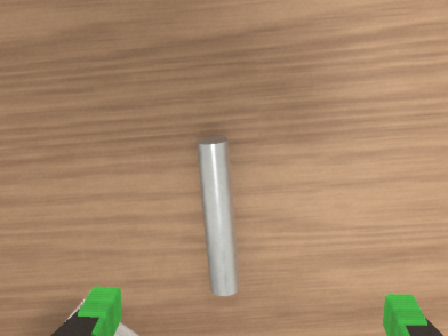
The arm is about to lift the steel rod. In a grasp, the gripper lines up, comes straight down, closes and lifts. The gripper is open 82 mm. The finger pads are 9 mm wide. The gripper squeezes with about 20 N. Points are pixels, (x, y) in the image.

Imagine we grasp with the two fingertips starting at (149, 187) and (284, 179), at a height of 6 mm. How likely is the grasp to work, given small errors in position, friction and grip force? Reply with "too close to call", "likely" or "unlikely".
likely
